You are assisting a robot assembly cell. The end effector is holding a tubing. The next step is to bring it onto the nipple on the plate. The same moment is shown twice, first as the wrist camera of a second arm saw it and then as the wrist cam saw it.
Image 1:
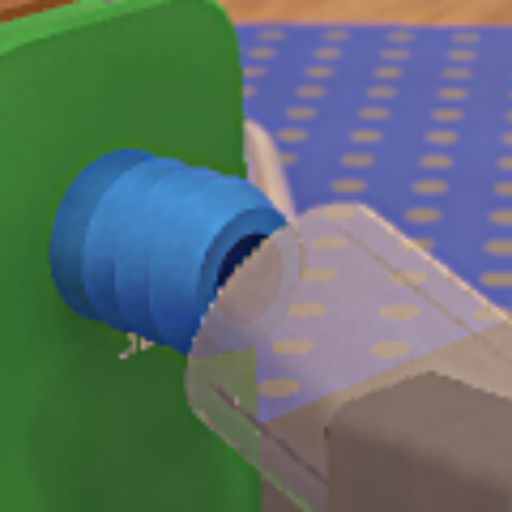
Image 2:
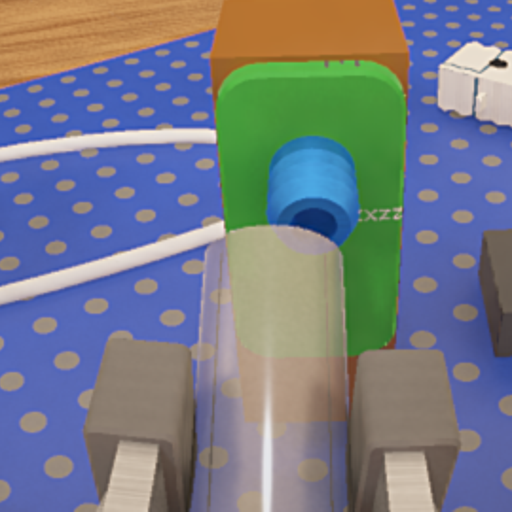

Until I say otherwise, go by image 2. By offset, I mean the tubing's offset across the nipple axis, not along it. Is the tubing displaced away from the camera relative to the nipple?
No
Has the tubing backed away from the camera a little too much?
No
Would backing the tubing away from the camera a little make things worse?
No
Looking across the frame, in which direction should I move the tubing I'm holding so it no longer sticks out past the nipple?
To the right.
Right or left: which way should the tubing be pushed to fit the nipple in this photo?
It should be pushed to the right.
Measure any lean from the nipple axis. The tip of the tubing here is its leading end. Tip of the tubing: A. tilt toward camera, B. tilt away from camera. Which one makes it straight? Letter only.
B
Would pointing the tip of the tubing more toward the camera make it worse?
Yes
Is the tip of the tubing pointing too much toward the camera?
Yes
